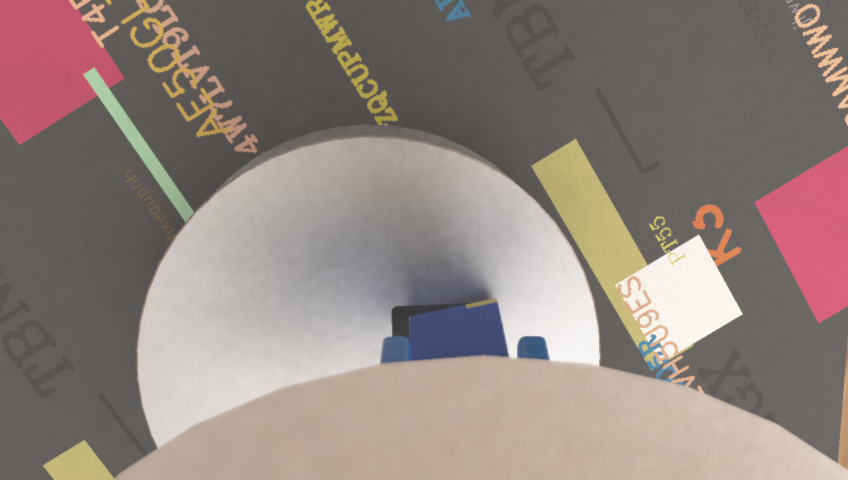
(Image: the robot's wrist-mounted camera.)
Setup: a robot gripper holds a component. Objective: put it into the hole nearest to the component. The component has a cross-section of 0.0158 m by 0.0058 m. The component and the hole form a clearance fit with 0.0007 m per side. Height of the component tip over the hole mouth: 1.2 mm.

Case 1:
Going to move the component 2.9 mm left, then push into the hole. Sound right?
No. Tilt the component's tail end 6° right and 10° closer to the camera, pivoting on its tip. Turn it 12° clockwise, as seen from its tail end. Then make that move, and guide it straight in.
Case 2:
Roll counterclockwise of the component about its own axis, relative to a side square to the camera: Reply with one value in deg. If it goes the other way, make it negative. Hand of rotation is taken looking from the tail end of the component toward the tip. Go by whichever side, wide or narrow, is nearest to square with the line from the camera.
7
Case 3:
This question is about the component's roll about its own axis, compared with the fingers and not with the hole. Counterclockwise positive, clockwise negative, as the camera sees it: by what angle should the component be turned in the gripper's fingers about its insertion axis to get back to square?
-12°
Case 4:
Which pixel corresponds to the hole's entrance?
(440, 323)
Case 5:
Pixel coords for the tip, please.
(455, 320)
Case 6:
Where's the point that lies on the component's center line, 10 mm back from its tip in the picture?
(458, 348)
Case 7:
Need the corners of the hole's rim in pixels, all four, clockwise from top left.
(391, 306), (488, 302), (488, 340), (392, 344)
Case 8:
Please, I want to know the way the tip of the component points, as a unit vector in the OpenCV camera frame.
[-0.02, -0.39, 0.92]
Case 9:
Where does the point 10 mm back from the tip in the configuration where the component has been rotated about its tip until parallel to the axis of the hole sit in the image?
(462, 338)
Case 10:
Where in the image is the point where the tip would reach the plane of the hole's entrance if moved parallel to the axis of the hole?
(455, 318)
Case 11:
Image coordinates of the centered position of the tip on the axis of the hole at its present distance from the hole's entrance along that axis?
(440, 325)
